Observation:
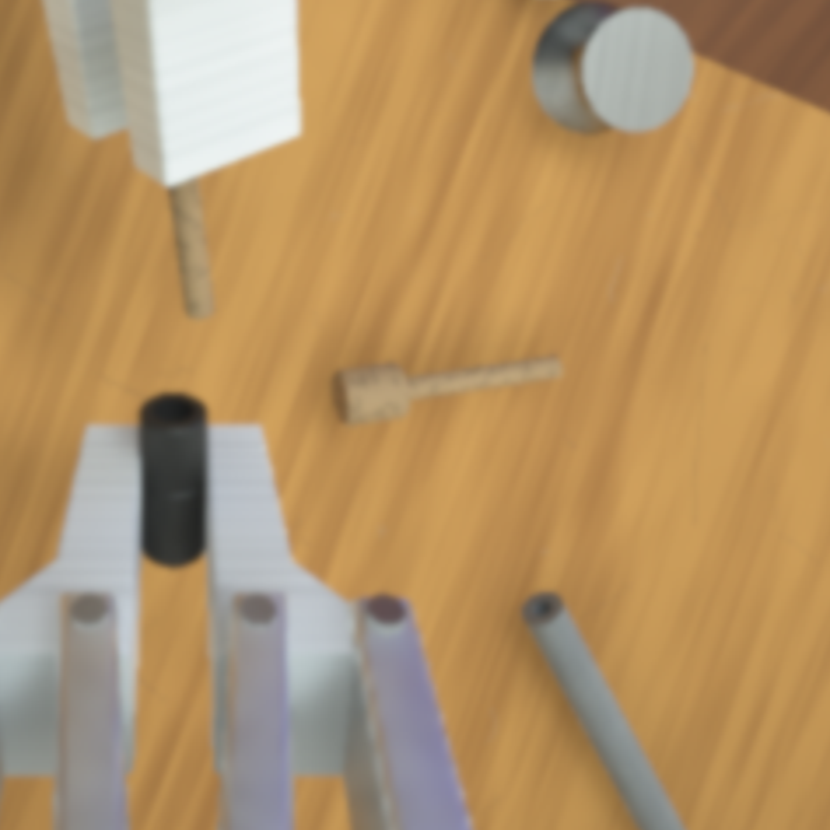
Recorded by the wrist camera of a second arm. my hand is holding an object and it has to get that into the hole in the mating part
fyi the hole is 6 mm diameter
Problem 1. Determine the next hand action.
Swing the object's tail end 6.9 deg to the right and 4.7 deg away from the viewer, pivoting on its tip. Shift the object 3.7 mm to the left and 8.1 mm toward the viewer. Then slide it straight in.
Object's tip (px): (199, 310)
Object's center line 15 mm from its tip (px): (188, 221)
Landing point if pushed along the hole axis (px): (199, 378)
